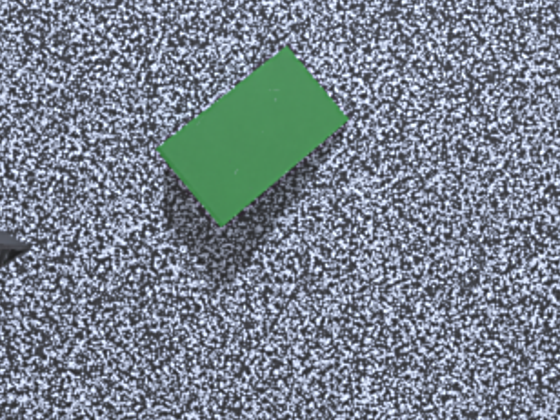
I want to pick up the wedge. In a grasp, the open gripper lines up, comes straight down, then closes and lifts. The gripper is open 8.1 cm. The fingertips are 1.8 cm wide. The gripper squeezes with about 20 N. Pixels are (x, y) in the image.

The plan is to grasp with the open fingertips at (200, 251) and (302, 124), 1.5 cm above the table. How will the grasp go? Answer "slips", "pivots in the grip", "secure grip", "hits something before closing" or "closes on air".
slips
